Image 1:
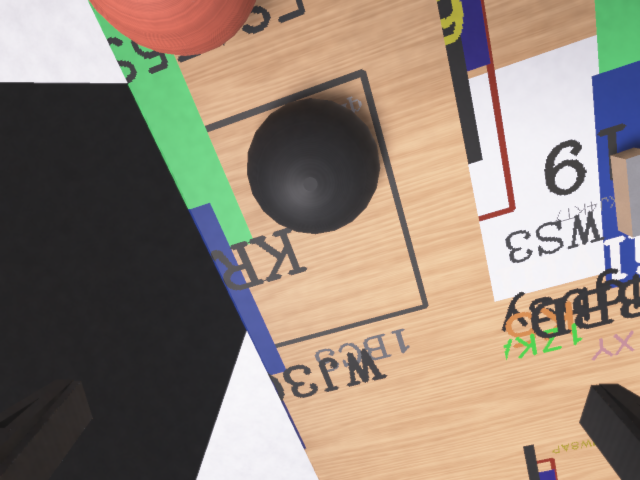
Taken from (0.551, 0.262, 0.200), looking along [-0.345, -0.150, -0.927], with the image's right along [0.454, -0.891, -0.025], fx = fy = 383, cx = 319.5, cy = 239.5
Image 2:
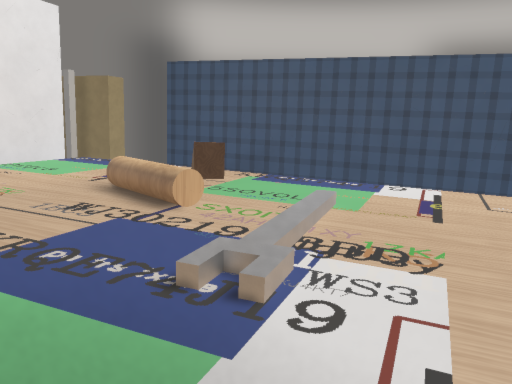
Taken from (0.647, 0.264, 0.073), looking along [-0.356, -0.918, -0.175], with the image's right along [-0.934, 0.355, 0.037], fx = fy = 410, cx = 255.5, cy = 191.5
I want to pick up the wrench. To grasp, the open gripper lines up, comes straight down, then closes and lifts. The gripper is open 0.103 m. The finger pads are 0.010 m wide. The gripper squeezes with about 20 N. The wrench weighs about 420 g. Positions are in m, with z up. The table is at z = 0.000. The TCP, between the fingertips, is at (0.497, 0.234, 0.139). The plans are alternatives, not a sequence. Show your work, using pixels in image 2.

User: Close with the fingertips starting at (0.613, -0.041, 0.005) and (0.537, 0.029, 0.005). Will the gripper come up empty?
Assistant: Open fingertips: (149, 209) and (282, 226)
Their height above the table: 0.005 m
Way in: a finger hits the wrench at (280, 219).
Answer: Yes.

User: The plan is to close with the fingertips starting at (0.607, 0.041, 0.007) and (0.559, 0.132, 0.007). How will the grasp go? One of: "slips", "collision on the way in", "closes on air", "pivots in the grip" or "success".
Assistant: Open fingertips: (177, 235) and (338, 290)
Their height above the table: 0.007 m
Way in: clear.
The fingers overlap it by 0.004 m from their tips.
Width at the pads: 0.047 m
Once gripped, the pads press on it about 20° from head-on.
Weight: about 420 g
Center of mass: (288, 226), 0.075 m horizontally from the middle of where it's gripped
That's more twist than the pads can resist.
Answer: pivots in the grip
